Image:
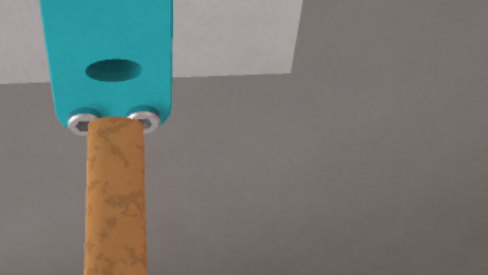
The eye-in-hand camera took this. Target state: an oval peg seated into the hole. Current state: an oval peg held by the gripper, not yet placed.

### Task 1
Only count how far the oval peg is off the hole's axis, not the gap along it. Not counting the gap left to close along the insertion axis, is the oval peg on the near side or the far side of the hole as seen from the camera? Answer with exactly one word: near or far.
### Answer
near
